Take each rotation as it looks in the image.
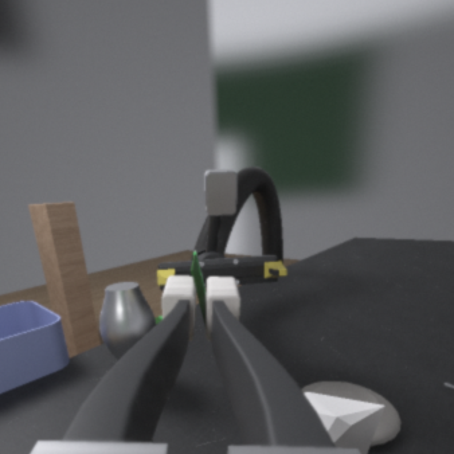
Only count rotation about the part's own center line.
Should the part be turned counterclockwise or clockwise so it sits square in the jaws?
clockwise
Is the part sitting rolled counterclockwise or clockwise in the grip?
counterclockwise
